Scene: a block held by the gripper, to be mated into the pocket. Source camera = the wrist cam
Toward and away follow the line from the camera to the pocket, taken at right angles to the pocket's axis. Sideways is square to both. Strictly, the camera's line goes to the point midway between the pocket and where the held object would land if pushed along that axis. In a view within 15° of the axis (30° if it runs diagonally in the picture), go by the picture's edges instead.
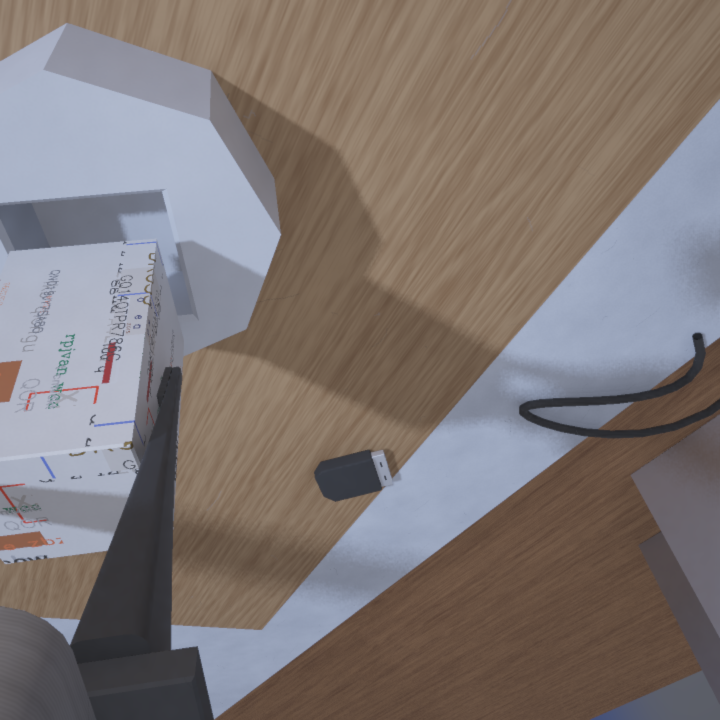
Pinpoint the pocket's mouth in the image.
(102, 268)
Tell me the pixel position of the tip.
(104, 298)
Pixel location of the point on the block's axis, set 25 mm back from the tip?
(94, 347)
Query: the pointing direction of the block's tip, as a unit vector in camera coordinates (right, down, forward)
[-0.14, -0.70, 0.70]
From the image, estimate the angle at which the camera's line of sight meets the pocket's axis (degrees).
38
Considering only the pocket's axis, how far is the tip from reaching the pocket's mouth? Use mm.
8.4 mm
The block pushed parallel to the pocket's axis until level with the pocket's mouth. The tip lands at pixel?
(107, 284)
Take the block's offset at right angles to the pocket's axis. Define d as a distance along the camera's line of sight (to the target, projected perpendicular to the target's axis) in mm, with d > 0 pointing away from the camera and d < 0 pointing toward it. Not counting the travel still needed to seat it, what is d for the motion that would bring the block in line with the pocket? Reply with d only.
-6.4
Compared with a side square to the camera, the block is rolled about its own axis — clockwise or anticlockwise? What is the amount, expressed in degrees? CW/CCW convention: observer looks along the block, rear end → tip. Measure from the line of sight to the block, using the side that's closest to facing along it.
24 degrees anticlockwise
